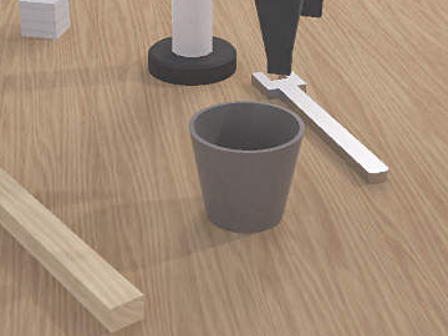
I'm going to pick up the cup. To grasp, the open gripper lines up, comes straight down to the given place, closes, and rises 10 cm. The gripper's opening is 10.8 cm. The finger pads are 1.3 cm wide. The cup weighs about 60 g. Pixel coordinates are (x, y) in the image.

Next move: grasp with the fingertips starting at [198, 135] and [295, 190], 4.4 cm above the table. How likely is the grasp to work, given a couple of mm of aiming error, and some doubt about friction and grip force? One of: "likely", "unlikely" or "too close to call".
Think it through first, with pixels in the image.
Way in: clear.
The fingers overlap it by 3.0 cm from their tips.
Width at the pads: 7.9 cm
Once gripped, the pads press on it head-on.
Weight: about 60 g
Center of mass: [245, 173], 0.2 cm horizontally from the middle of where it's gripped
The pads can hold that.
Answer: likely
